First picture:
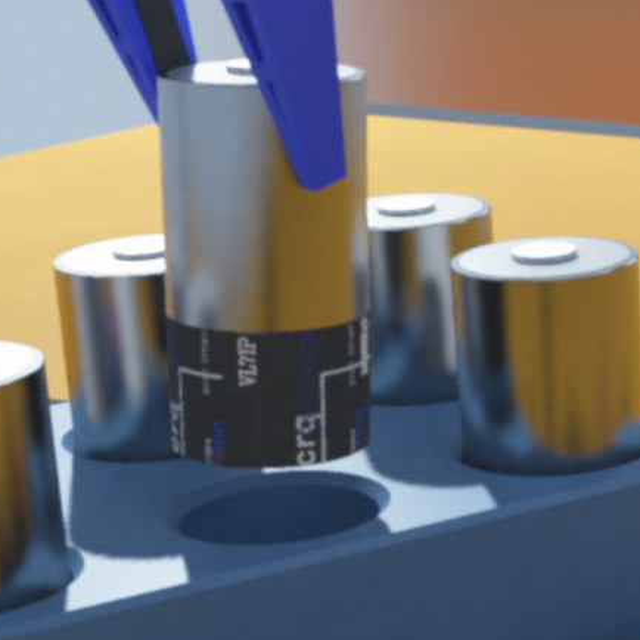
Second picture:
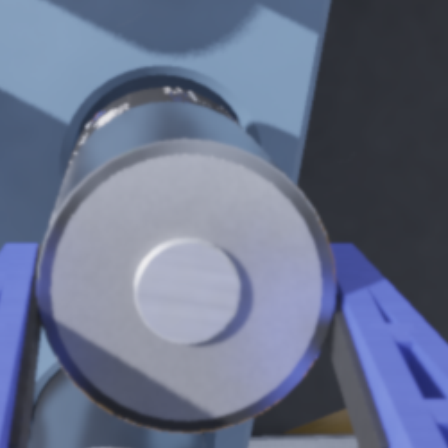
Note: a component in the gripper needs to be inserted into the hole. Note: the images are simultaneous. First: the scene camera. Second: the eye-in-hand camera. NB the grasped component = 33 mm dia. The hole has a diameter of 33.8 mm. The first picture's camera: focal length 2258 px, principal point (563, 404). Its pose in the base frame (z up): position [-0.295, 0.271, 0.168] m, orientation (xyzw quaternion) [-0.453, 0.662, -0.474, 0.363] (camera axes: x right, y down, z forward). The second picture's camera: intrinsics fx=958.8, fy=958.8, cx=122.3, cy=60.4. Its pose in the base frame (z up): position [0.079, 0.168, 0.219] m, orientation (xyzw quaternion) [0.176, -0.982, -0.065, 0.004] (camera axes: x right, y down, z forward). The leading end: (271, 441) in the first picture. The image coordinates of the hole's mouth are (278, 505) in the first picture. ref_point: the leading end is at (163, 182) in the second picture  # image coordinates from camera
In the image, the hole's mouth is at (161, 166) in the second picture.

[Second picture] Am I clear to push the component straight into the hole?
Not yet. Swing the component's back end 4 deg down in the image, pivoting on its leading end. Then push it straight in.
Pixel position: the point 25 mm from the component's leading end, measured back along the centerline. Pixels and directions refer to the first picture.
(268, 293)
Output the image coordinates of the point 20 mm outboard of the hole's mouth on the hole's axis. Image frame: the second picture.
(164, 195)
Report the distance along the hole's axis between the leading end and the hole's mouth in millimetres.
11 mm
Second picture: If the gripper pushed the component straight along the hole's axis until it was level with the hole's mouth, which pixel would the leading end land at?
(161, 166)
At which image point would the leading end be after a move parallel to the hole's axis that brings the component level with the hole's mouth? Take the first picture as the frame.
(277, 505)
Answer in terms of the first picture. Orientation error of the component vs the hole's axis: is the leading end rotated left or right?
left
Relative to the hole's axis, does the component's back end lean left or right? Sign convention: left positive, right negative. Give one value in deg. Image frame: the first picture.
-4
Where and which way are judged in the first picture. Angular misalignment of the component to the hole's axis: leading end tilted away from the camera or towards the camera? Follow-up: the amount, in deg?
1 deg towards
